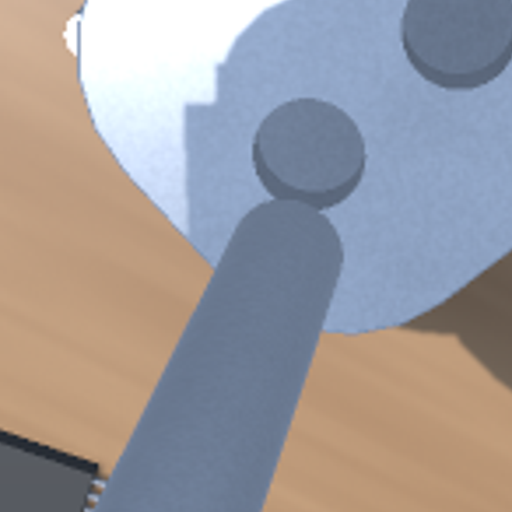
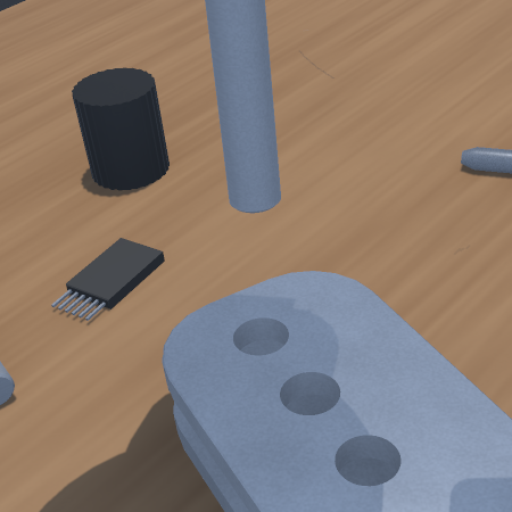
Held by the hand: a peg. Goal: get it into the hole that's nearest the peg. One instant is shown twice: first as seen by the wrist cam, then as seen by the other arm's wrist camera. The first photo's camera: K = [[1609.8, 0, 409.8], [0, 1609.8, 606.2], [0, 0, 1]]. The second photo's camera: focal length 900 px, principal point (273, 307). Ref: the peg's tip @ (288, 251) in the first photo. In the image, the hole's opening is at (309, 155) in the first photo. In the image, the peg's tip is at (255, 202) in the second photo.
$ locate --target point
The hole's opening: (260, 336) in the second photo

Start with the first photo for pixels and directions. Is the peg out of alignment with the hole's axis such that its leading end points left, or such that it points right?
right
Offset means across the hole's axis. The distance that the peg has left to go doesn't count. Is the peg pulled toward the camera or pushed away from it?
pulled
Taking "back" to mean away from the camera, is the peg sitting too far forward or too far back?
too far forward
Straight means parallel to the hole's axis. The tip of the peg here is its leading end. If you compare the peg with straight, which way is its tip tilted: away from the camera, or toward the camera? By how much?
Toward the camera, 1.8 degrees
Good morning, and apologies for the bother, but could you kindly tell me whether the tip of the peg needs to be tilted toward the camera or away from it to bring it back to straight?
Away
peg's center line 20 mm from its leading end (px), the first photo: (251, 339)
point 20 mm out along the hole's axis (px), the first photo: (297, 215)
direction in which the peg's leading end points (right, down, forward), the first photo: [0.09, -0.55, 0.83]
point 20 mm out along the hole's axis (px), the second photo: (252, 266)
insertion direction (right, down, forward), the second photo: [0.08, 0.76, 0.64]
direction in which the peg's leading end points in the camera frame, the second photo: [0.08, 0.81, 0.57]
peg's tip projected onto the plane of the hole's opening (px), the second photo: (270, 337)
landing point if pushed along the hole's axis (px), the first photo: (311, 135)
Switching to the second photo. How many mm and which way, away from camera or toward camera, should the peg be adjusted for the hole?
1 mm away from the camera.
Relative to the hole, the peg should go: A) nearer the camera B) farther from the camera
B
